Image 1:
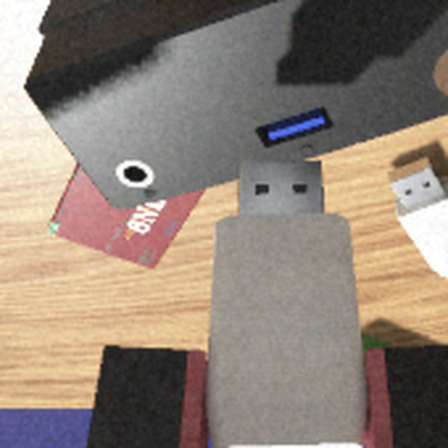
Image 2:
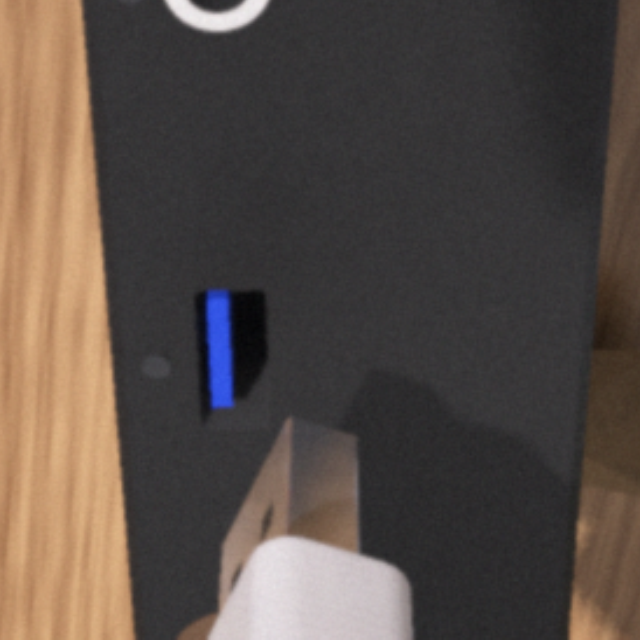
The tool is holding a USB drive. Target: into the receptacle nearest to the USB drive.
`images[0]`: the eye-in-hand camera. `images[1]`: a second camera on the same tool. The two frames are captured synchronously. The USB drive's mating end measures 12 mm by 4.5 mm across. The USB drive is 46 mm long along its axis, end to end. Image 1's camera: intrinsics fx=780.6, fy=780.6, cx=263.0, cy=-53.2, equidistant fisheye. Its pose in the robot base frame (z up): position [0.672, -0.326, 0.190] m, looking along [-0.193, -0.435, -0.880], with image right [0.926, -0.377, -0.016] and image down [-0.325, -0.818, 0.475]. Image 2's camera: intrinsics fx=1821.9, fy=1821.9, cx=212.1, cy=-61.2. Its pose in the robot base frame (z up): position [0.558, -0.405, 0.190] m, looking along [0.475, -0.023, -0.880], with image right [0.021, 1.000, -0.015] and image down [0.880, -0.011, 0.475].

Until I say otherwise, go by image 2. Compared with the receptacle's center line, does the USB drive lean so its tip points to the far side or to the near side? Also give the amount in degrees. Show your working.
If it were straight, the USB drive would be seen about 45° from end-on
It's seen about 46° from end-on
Its back end leans 46 - 45 = 1° to the far side, so its tip points to the near side
Answer: 1° to the near side
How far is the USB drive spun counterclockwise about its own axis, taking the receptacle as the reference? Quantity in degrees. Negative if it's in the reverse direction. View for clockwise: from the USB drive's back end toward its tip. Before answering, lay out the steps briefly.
Across its tip, its midline runs from (254, 480) to (322, 501)
Matched to the receptacle, that would run from (252, 490) to (325, 491)
So it's rolled about 22° clockwise
Answer: -22
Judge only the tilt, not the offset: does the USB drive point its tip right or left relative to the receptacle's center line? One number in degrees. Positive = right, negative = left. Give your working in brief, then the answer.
Tip at (288, 490)
10 mm back along its center line: (285, 621)
If it were straight, that would be at (292, 620)
The difference has a component of 6.8 px left
At about 17.51 px/mm, that's 6.8 / 17.51 = 0.4 mm
Its back end leans asin(0.4 / 10) = 2° that way, so its tip points right
Answer: +2
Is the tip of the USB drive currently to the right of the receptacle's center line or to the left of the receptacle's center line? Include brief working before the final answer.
Tip at (288, 490), receptacle at (232, 361)
Gap along the axis ≈ 13.0 mm
Pushed straight in, it lands at (284, 349)
Its miss has a component of 51.8 px right
Scale that way ≈ 14.62 px/mm
Offset = 51.8 / 14.62 = 3.5 mm
Answer: right
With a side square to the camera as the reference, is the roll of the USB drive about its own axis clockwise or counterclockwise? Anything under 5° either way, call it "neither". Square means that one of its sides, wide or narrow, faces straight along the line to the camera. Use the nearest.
clockwise
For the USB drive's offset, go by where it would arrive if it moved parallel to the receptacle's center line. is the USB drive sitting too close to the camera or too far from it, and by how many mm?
too close to the camera, 1.1 mm
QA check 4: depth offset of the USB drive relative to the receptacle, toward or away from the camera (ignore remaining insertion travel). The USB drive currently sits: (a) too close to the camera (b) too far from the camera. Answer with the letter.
a
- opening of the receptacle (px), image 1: (294, 127)
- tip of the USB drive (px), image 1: (280, 170)
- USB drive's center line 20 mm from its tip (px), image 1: (283, 280)
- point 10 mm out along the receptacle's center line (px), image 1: (295, 170)
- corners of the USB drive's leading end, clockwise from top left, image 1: (239, 161), (321, 159), (320, 180), (240, 181)
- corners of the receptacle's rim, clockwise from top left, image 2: (193, 291), (266, 289), (270, 429), (201, 430)
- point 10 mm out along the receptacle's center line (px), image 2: (232, 468)
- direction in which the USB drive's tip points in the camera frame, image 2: [0.05, -0.48, 0.88]
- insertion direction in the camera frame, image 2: [0.02, -0.48, 0.88]
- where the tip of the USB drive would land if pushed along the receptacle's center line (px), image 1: (280, 114)
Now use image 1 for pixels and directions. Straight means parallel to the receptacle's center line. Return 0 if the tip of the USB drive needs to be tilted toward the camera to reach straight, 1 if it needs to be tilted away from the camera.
1
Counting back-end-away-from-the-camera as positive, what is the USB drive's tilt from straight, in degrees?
2 degrees
